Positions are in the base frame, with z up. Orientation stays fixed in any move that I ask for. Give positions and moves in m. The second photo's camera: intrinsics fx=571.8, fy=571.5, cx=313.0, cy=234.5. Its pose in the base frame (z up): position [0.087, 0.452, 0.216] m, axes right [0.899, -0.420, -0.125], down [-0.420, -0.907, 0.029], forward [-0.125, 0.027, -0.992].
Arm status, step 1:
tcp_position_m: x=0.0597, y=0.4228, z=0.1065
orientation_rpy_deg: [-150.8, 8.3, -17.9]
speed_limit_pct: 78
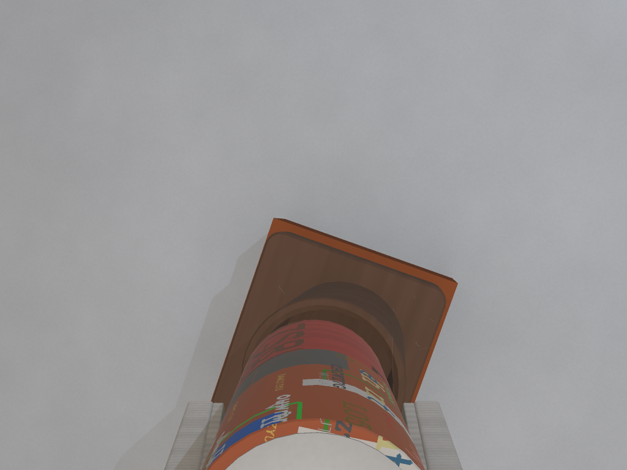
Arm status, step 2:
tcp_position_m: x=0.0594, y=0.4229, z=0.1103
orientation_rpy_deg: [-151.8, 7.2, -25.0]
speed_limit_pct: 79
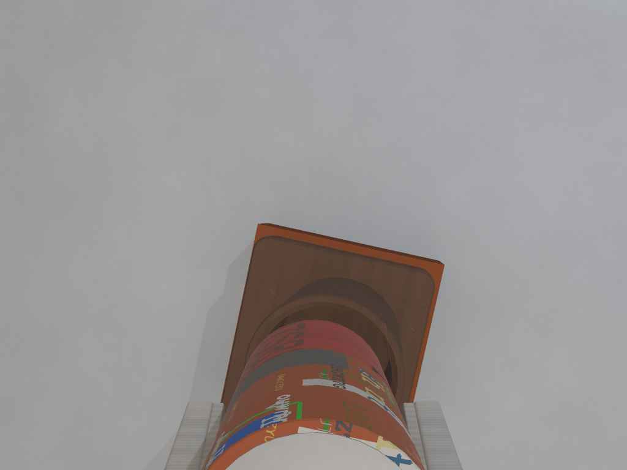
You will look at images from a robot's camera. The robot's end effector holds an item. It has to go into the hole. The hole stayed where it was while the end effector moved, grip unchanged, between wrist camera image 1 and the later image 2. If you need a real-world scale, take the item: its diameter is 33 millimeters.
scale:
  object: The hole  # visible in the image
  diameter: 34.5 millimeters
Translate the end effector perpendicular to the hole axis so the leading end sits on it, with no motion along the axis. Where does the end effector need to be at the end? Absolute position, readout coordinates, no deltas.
x=0.0600, y=0.4225, z=0.1103

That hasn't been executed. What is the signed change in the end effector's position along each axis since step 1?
x=-0.0003, y=0.0001, z=0.0038
